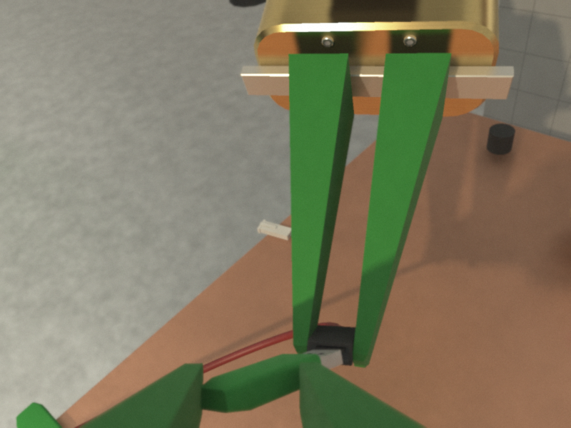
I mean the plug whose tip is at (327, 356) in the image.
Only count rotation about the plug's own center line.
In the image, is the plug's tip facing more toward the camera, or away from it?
Away
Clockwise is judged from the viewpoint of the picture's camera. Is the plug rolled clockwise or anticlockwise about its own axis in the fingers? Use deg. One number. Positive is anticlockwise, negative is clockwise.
+15
